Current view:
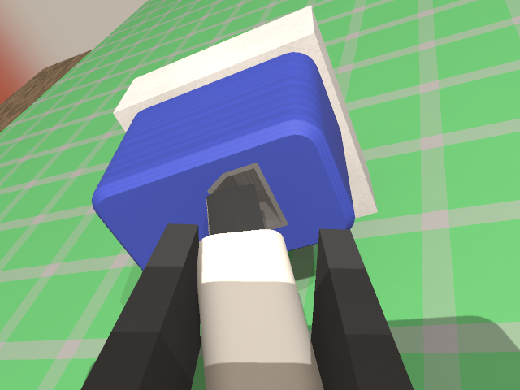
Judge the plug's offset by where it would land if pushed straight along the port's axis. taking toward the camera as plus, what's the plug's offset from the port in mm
-1 mm

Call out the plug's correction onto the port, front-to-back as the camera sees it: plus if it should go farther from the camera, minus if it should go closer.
-1 mm

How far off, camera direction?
1 mm too far from the camera.

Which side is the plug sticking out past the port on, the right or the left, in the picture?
left

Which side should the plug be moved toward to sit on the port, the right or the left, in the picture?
right

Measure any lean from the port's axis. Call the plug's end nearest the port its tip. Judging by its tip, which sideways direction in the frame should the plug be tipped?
Right

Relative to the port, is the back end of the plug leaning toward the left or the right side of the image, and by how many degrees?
Toward the right side, 12.6 degrees

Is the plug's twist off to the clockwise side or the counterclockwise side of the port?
clockwise

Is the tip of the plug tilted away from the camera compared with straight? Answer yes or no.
no

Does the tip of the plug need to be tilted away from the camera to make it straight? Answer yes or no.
yes
